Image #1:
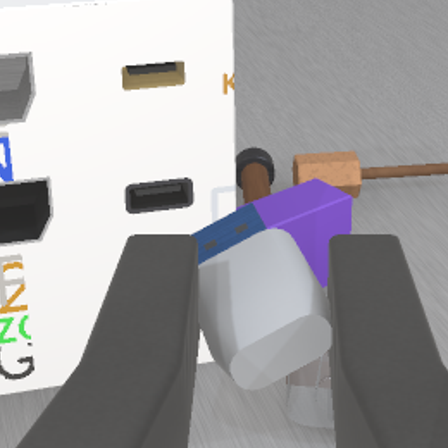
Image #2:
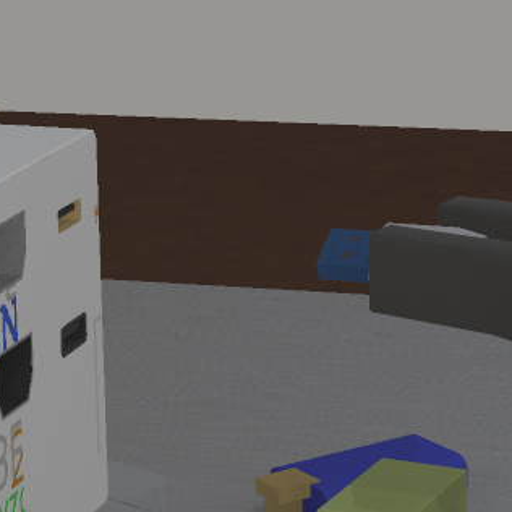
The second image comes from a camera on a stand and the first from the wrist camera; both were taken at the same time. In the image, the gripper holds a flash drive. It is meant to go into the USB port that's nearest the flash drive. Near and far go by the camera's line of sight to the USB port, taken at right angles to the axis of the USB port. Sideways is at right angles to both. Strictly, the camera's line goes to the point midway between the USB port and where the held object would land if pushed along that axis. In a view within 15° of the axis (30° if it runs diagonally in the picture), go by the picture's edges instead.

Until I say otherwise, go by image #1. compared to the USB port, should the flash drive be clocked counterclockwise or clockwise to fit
clockwise
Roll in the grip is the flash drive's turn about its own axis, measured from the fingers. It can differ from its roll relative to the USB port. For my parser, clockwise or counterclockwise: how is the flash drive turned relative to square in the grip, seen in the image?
counterclockwise
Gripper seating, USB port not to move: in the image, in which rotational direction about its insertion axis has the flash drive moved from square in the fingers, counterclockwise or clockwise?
Counterclockwise
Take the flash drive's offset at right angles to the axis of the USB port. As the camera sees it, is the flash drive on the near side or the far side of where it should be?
the far side
